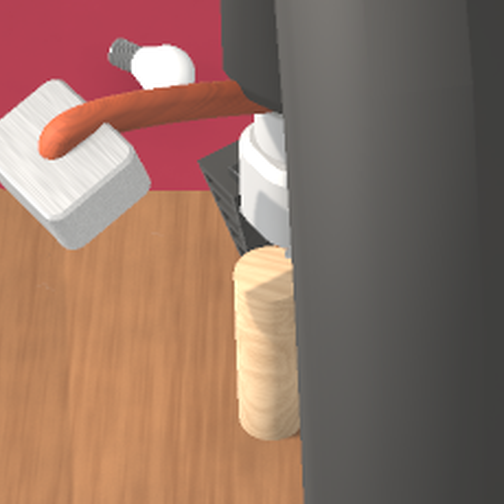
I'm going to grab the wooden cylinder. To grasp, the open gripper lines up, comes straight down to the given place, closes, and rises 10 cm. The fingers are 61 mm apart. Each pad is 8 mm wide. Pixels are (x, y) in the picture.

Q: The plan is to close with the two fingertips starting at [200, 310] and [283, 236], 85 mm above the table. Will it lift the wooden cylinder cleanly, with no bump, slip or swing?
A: No.
